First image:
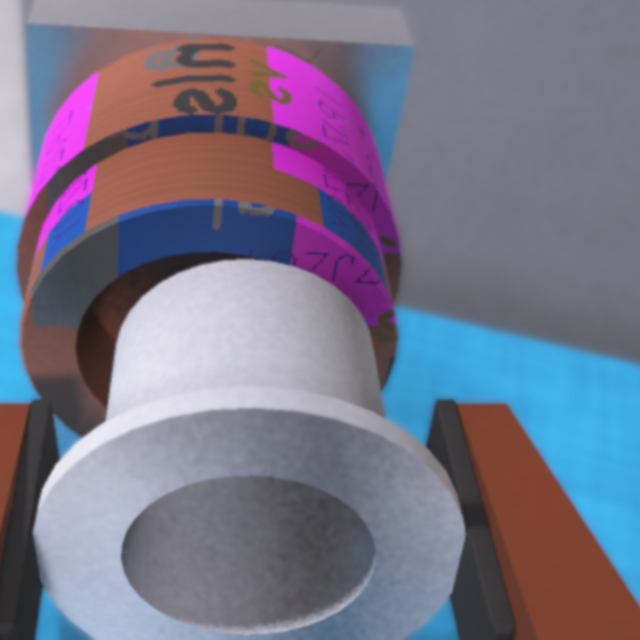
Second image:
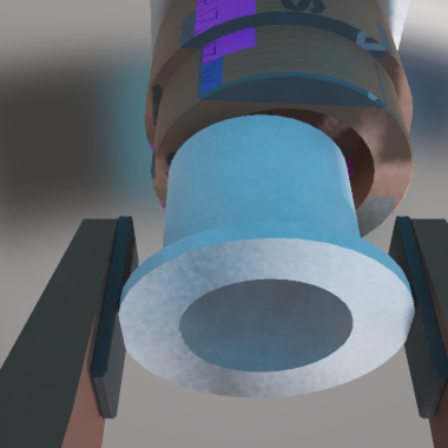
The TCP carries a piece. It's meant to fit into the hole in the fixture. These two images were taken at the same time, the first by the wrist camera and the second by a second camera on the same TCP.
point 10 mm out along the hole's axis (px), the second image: (286, 236)
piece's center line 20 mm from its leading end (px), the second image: (265, 311)
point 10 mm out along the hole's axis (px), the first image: (207, 436)
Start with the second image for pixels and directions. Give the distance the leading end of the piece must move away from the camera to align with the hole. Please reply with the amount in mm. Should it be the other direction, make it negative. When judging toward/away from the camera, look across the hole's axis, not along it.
+0.5
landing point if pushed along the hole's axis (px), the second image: (257, 177)
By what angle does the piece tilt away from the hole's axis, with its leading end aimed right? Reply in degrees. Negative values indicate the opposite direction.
-1
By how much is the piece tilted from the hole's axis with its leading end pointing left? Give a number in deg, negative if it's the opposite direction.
+1
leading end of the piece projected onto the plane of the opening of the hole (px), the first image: (243, 357)
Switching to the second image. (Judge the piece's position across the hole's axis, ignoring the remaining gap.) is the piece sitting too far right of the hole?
no
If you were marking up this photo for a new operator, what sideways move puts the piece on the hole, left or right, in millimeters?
Right, 3.4 mm
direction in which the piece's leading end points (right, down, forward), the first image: [0.02, -0.57, 0.82]
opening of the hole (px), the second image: (282, 179)
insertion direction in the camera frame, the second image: [-0.01, -0.63, 0.78]
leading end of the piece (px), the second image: (257, 180)
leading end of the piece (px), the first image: (244, 361)
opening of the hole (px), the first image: (208, 355)
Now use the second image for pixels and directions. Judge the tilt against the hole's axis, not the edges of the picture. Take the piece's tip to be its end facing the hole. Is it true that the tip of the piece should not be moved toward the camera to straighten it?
Yes
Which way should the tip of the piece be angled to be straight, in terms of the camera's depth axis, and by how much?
Away from the camera, 2°
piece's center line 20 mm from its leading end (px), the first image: (247, 537)
